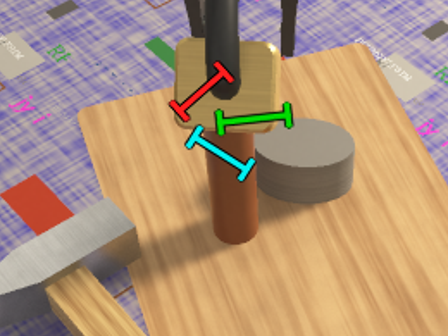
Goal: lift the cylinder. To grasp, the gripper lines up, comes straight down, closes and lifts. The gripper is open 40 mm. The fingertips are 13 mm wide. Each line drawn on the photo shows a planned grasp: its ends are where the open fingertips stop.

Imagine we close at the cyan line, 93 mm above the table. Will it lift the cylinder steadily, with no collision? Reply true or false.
false
